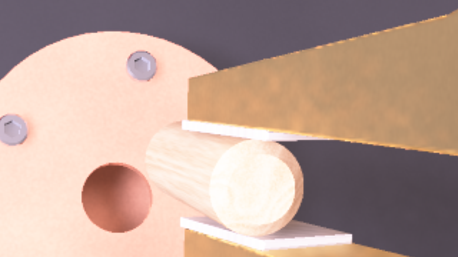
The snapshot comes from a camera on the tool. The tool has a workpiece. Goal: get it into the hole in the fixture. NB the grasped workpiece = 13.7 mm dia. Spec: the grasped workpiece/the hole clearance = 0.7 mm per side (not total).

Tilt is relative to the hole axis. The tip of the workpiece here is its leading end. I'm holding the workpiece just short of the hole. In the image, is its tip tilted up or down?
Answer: Up

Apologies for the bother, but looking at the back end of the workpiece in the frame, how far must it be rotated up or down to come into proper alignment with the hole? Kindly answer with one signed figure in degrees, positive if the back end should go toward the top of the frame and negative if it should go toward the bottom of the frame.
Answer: +18°

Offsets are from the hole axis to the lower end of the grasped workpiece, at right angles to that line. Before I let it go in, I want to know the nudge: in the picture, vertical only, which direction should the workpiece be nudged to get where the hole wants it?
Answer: Down

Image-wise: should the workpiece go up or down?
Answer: Down

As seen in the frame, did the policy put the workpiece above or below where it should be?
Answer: Above

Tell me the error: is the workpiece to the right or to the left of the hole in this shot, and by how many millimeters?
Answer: To the right, 5.1 millimeters
